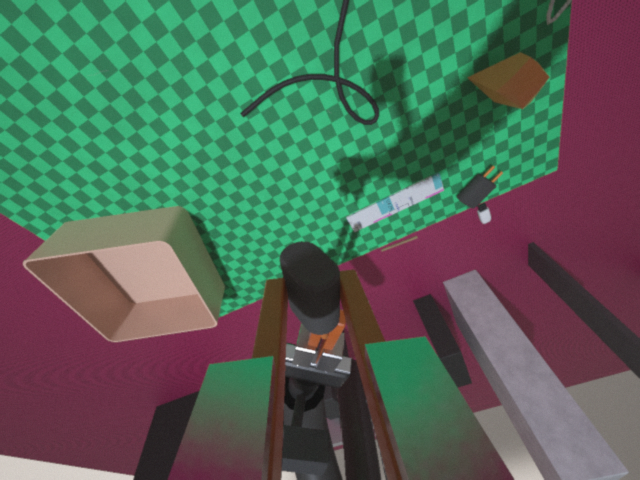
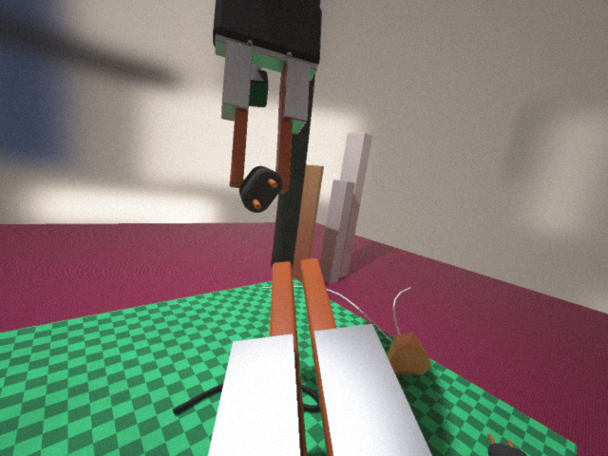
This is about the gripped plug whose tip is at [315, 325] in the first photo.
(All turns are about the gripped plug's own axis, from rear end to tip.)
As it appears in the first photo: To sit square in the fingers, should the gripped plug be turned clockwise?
yes
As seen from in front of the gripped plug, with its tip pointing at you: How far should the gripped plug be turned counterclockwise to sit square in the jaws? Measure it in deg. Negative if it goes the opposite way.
30.3
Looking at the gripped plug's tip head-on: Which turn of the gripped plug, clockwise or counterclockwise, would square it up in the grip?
counterclockwise
